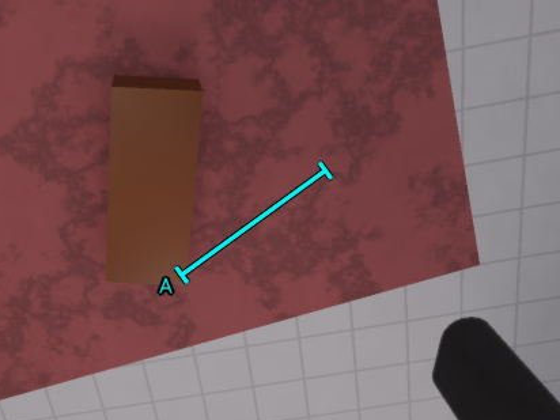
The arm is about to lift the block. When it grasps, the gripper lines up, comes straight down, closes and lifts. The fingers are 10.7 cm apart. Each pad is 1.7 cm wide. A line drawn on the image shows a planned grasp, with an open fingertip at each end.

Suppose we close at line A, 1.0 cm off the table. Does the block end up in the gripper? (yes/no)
no
